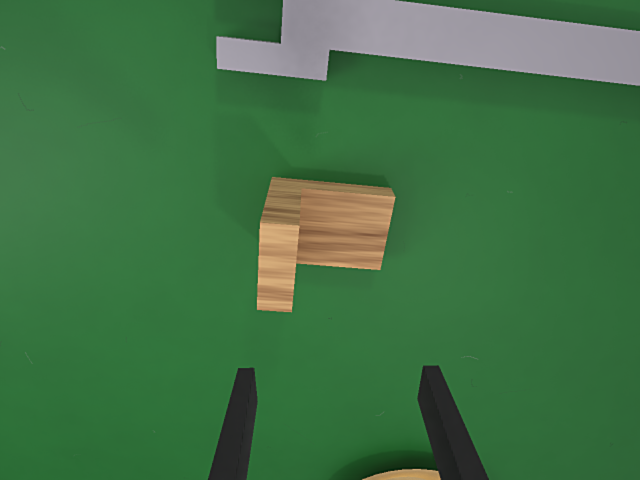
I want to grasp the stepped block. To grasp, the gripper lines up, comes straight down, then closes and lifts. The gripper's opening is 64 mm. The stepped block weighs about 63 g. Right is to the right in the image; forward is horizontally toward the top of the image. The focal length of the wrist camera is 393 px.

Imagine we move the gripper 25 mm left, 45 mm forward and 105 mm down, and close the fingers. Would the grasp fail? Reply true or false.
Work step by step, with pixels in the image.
Open fingertips: [228, 182] and [340, 182]
Their height above the table: 17 mm
Way in: clear.
The fingers overlap it by 48 mm from their tips.
Width at the pads: 18 mm
Once gripped, the pads press on it head-on.
Weight: about 63 g
Center of mass: [307, 233], 29 mm horizontally from the middle of where it's gripped
The pads can hold that.
Answer: false

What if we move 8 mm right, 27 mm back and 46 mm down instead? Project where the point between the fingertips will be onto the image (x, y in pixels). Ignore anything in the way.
[346, 351]

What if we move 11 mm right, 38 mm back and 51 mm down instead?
[351, 359]

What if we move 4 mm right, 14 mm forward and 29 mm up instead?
[357, 424]

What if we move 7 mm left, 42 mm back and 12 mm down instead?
[319, 428]

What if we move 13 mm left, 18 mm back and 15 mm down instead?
[305, 387]

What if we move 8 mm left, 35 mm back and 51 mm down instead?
[316, 356]

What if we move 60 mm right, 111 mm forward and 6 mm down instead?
[562, 75]
